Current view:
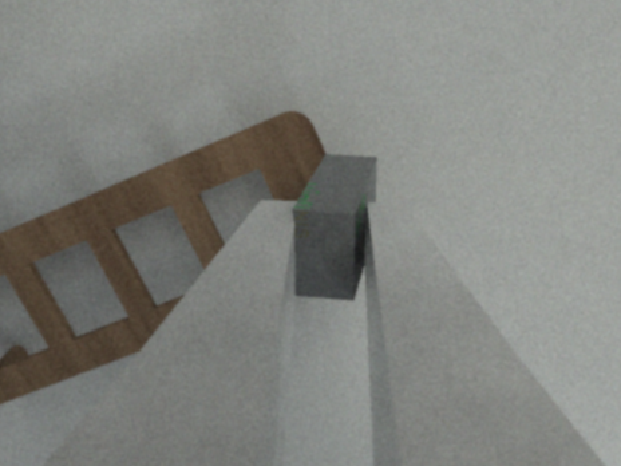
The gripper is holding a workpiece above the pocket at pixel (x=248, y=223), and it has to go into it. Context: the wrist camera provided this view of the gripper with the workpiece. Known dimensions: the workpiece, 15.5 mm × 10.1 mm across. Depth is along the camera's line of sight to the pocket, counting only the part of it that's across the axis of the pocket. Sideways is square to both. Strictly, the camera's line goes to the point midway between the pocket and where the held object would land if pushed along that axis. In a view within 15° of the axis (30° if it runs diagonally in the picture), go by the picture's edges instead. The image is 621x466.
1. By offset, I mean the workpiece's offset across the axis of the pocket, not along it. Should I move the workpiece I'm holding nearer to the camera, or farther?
I should move it farther.

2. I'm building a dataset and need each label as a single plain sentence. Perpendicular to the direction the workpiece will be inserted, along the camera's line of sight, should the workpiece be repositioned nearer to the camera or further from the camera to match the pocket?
It should be repositioned further from the camera.

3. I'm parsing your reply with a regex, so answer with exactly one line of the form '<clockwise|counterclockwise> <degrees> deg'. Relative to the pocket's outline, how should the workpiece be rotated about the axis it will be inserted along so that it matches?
counterclockwise 24 deg

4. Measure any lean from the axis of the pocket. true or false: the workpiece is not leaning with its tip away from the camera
true

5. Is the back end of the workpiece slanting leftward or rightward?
It slants leftward.

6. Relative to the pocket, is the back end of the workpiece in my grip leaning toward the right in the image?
No

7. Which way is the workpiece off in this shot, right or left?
It's off to the right.

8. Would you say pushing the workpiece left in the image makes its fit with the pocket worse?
No

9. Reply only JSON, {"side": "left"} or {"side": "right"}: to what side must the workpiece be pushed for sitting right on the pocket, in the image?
{"side": "left"}
